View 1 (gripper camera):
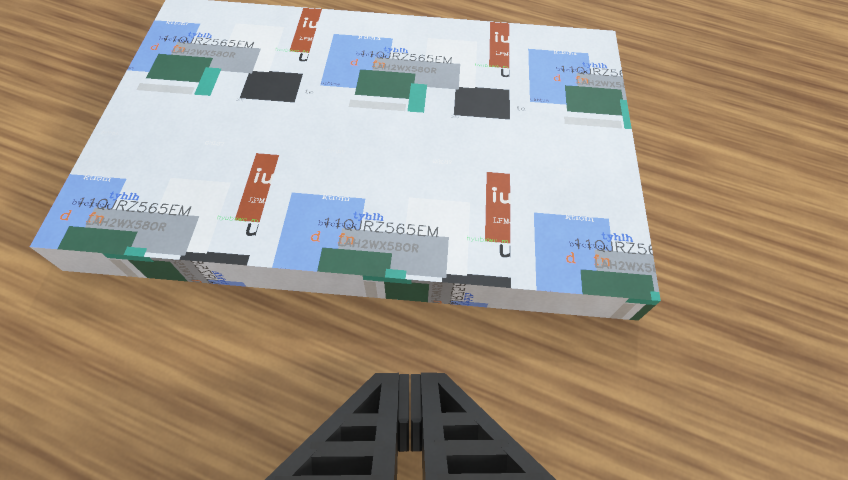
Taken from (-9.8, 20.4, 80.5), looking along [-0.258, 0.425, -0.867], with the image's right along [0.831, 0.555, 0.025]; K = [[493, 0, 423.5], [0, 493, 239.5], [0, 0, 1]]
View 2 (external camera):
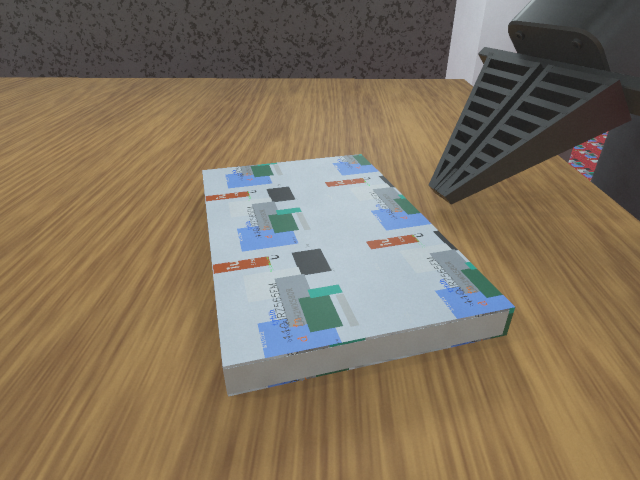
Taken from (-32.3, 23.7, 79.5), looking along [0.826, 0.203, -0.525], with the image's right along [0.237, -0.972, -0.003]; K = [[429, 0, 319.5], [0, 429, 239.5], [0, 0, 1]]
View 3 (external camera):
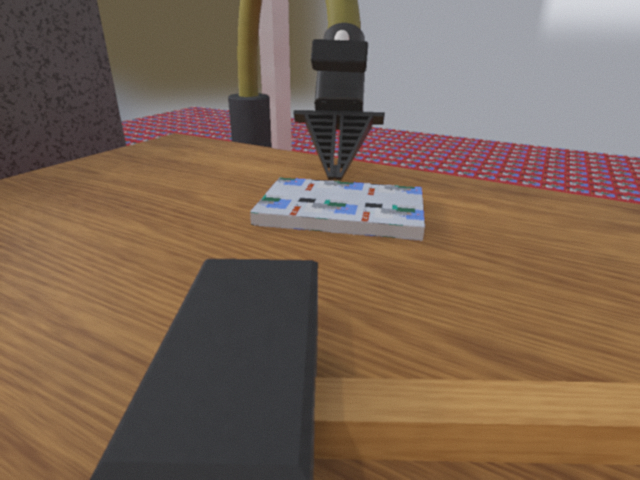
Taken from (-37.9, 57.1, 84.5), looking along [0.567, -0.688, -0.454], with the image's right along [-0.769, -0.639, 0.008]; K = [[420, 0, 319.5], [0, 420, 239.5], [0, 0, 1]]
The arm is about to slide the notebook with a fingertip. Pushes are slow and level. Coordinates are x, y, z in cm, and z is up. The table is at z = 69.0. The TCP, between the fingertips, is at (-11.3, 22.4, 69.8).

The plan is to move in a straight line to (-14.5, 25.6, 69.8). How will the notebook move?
It slides along with almost no turn.
